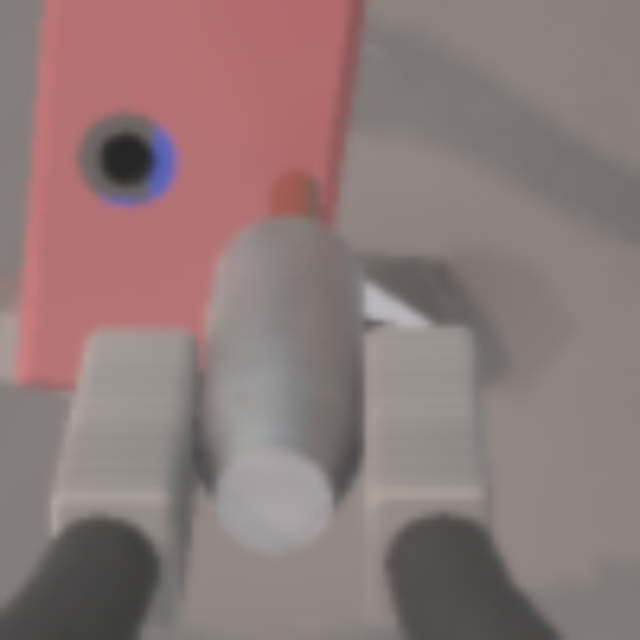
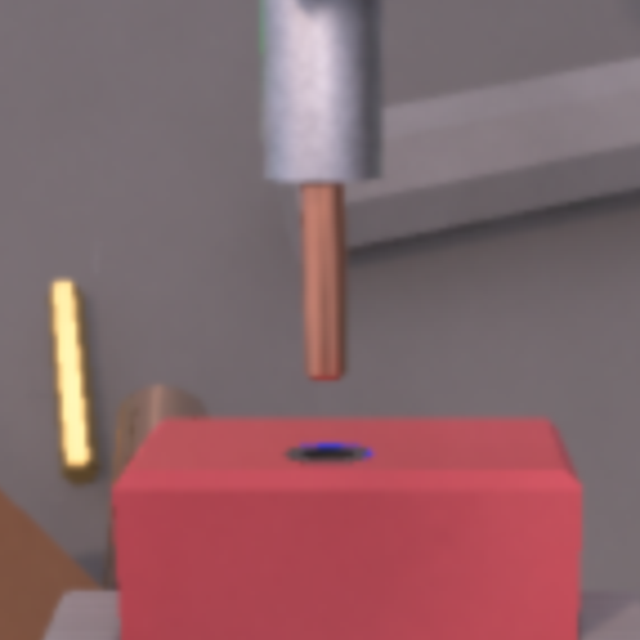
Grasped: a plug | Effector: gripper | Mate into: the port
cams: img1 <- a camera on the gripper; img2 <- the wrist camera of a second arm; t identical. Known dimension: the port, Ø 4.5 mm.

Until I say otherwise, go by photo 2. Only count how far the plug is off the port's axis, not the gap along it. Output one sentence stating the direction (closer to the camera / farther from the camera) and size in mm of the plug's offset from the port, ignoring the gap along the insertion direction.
The plug is 13 mm farther from the camera.
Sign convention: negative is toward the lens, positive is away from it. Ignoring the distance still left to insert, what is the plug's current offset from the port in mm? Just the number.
13
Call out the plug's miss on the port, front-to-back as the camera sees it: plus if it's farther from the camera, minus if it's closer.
+13 mm
